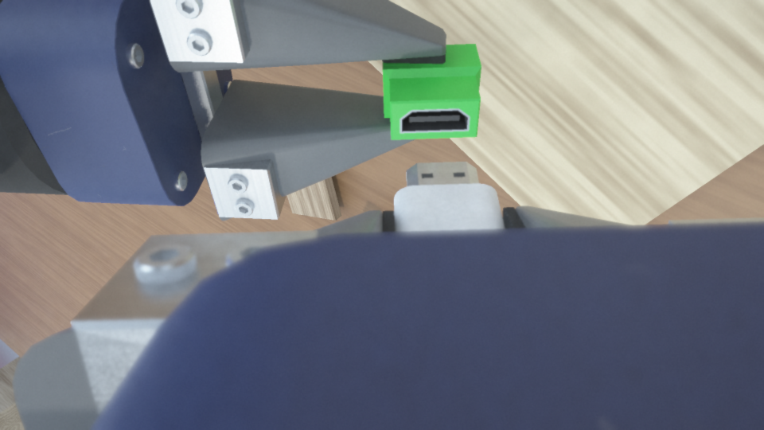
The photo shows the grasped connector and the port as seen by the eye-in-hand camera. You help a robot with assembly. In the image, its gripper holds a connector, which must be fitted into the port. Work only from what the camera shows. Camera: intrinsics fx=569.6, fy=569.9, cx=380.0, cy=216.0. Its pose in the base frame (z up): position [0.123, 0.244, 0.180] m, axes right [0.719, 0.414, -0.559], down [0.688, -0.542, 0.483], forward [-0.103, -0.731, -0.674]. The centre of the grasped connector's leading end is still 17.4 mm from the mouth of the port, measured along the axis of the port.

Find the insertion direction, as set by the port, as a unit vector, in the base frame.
[-0.55, -0.15, -0.82]
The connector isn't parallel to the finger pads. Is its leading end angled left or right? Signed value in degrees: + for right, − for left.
0
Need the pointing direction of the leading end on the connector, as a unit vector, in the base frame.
[-0.55, -0.15, -0.82]
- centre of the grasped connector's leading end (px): (441, 170)
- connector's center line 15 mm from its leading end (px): (447, 222)
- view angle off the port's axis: 35°
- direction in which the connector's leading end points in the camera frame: [0.00, -0.69, 0.72]
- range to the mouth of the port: 13.0 cm
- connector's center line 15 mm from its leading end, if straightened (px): (447, 222)
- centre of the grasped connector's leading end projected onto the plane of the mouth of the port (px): (434, 120)
